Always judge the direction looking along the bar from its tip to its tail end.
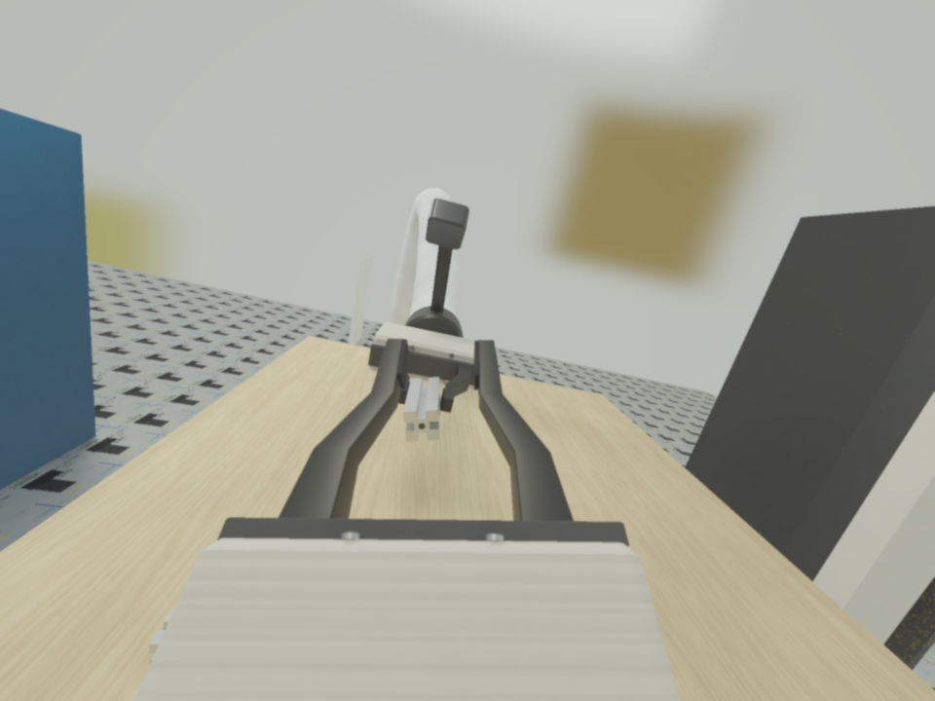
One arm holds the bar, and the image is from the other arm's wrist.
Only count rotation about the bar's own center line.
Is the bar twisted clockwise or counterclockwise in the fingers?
Counterclockwise
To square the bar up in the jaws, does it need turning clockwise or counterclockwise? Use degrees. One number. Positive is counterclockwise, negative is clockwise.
-15
